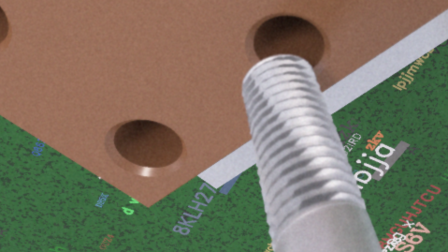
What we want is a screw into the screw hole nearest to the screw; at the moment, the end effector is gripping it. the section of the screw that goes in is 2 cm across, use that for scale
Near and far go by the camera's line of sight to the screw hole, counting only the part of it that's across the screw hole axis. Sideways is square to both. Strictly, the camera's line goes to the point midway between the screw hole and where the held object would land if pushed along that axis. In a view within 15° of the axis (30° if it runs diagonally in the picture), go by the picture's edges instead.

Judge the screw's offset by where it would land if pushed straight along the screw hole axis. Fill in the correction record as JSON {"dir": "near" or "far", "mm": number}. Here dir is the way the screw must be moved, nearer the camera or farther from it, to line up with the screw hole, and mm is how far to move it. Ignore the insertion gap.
{"dir": "near", "mm": 0.9}

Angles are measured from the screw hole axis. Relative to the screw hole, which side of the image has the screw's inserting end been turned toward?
Left

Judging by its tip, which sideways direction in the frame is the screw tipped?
Left
